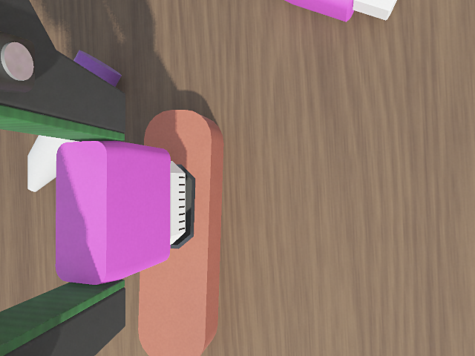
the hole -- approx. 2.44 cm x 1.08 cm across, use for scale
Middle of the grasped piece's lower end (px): (169, 202)
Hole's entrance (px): (175, 206)
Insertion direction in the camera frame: [0.26, 0.00, 0.96]
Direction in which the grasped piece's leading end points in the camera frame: [0.32, 0.01, 0.95]
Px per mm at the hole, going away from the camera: 2.9
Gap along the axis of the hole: 10 mm
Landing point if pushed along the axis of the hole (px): (183, 200)

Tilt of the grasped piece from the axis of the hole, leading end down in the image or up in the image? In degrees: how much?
Down, 1°

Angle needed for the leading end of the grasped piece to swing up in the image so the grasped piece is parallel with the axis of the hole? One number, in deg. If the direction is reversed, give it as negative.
1

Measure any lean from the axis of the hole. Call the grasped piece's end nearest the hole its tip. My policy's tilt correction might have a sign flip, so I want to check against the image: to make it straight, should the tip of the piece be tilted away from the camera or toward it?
The tip should be tilted away from the camera.

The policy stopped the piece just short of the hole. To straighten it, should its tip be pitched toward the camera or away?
Its tip should be pitched away from the camera.

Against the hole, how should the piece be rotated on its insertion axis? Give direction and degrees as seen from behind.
Clockwise 2°

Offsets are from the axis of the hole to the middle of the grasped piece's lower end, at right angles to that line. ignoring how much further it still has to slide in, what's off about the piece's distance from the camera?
it's too close

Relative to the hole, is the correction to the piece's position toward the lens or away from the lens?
Away from the lens
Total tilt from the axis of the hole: 3°
